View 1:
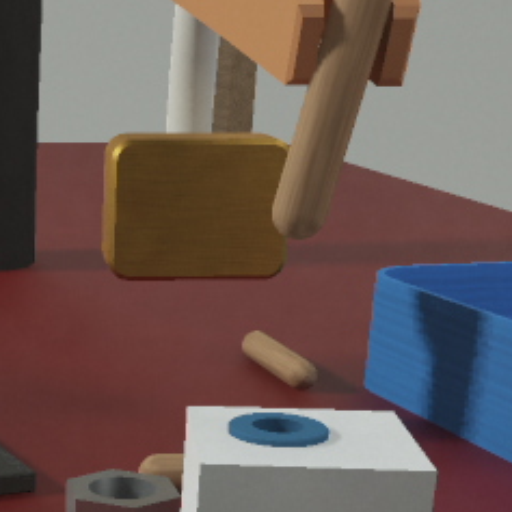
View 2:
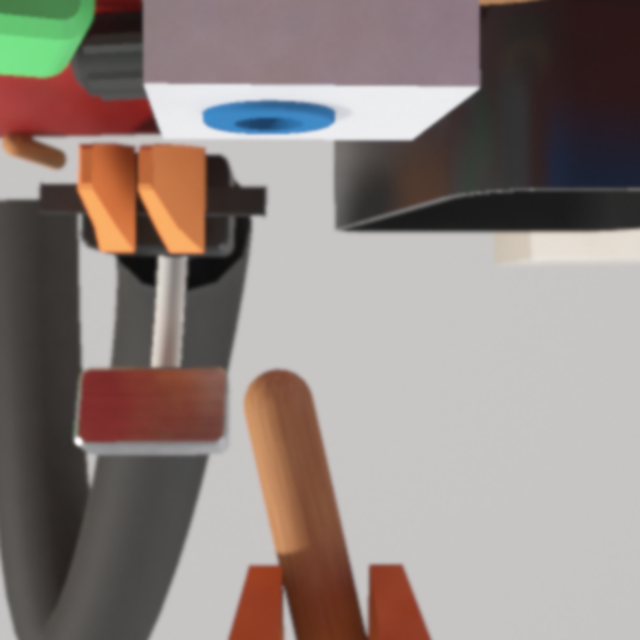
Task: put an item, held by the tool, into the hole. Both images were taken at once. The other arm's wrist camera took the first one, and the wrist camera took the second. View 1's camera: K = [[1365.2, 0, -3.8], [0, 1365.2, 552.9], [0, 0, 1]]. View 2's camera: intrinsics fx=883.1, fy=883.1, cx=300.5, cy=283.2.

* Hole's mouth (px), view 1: (278, 425)
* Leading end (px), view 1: (291, 238)
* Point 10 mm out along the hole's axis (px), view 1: (282, 377)
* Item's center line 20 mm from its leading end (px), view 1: (322, 134)
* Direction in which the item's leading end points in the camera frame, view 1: [-0.22, 0.91, 0.35]
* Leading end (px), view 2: (271, 370)
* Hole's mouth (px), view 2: (269, 124)
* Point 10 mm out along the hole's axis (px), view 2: (269, 190)
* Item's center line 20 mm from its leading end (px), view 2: (300, 502)
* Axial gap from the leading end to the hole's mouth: 37.0 mm
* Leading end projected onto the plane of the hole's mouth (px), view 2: (268, 120)
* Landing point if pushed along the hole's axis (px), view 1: (275, 421)
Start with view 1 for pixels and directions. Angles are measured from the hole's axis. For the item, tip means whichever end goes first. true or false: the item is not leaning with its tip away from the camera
true
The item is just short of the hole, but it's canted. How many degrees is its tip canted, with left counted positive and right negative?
+12°
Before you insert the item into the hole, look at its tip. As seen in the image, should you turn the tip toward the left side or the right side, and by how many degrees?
The right side, 12 degrees
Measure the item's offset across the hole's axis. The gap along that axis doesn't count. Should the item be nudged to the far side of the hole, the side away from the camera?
No
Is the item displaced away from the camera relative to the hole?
Yes
